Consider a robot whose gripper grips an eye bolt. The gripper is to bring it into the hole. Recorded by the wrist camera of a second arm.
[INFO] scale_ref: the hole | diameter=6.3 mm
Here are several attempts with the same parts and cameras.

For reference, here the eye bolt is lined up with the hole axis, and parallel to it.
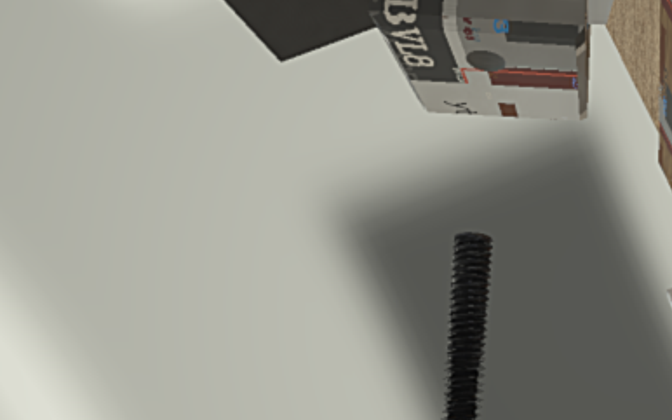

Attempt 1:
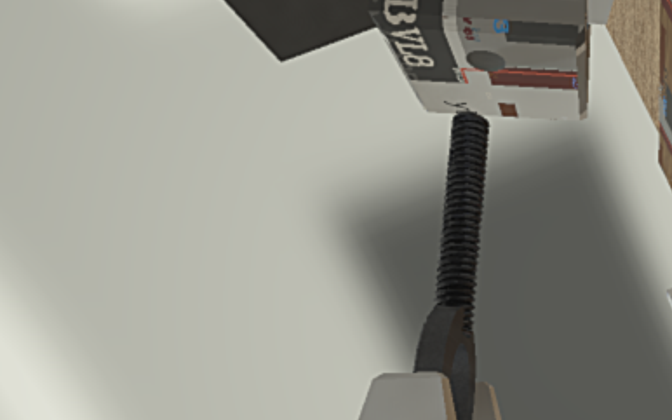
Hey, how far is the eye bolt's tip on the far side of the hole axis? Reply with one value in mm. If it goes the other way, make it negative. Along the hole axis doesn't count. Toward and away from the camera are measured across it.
0.7

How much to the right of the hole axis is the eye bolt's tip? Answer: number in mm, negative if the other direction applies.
-1.6

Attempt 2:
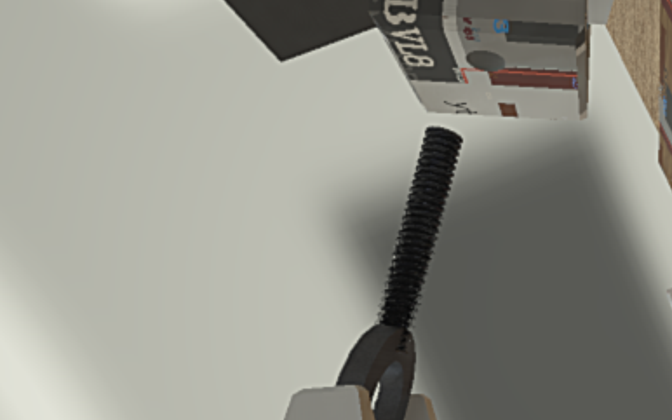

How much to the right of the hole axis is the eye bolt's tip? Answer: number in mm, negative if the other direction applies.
-5.4

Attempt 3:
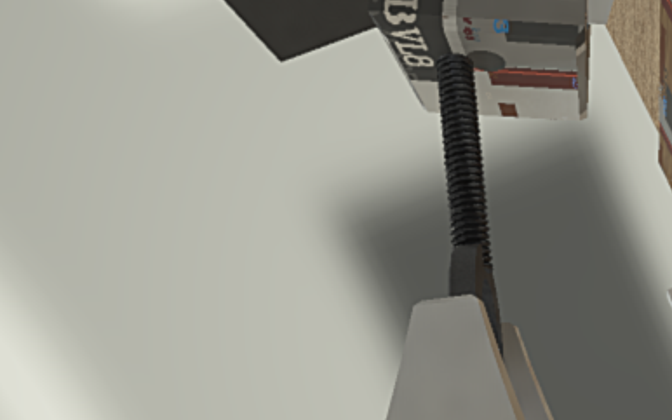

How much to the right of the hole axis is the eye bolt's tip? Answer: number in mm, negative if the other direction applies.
-4.8

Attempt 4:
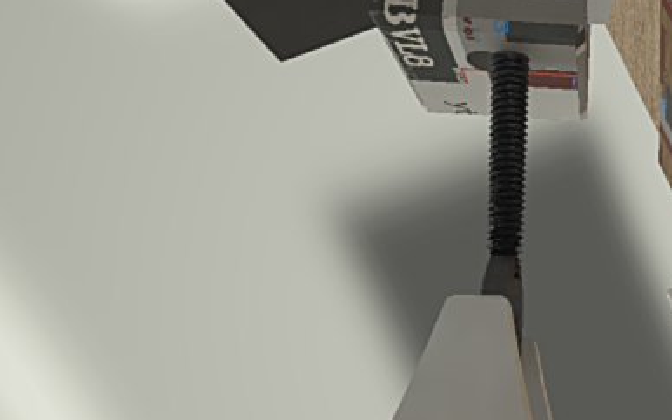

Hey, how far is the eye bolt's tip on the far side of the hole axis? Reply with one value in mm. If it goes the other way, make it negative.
-4.5

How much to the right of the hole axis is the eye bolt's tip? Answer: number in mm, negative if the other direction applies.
3.8

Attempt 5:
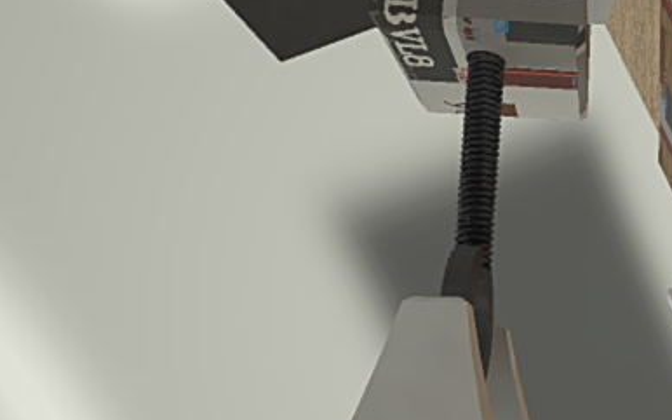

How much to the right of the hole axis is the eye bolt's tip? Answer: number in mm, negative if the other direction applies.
0.1
